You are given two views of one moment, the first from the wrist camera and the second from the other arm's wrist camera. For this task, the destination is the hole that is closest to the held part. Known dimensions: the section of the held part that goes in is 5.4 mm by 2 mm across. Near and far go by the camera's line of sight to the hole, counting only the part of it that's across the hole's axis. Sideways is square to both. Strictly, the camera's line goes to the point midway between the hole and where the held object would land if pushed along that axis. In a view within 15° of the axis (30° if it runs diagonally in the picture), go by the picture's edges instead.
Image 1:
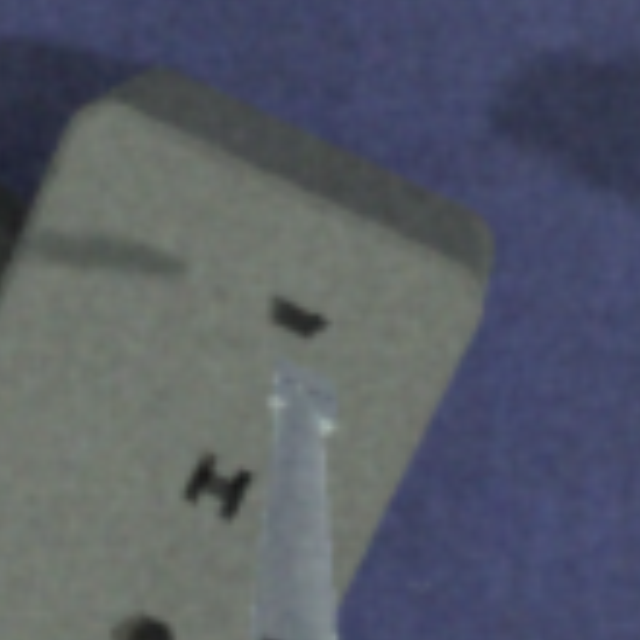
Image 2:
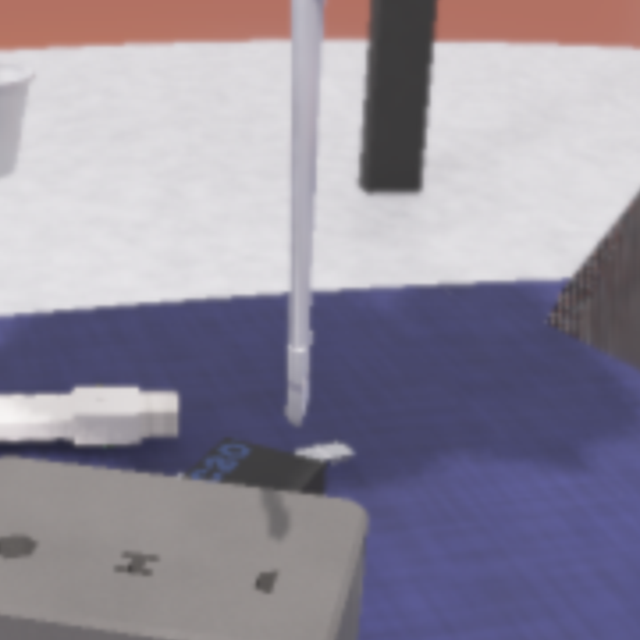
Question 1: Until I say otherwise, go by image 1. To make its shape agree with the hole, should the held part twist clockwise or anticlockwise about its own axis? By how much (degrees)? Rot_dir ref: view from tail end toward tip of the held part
0°
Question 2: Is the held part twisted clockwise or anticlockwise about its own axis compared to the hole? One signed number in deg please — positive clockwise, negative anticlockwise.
0
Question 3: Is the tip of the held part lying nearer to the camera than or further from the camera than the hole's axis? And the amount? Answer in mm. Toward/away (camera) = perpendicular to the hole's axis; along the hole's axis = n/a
Nearer, 3.7 mm
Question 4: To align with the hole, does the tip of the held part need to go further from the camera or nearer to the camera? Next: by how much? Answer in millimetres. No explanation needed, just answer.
Further, 3.7 mm
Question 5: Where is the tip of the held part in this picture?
(300, 374)
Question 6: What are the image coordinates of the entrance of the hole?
(295, 319)
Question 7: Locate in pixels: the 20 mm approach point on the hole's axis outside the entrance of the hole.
(264, 374)
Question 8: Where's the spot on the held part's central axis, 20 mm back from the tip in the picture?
(297, 462)
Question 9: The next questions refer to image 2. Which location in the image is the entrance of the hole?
(265, 581)
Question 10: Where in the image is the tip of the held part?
(296, 418)
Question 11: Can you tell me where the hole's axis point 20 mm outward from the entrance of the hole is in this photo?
(271, 453)
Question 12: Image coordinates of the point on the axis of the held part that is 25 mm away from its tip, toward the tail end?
(301, 242)
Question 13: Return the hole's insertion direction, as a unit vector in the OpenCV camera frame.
[-0.05, 0.84, 0.55]
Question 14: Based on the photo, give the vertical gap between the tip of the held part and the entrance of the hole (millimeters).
27.1 mm
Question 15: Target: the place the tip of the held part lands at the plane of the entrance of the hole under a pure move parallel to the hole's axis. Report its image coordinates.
(287, 595)
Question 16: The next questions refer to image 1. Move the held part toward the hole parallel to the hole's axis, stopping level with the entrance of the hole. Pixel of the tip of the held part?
(337, 299)
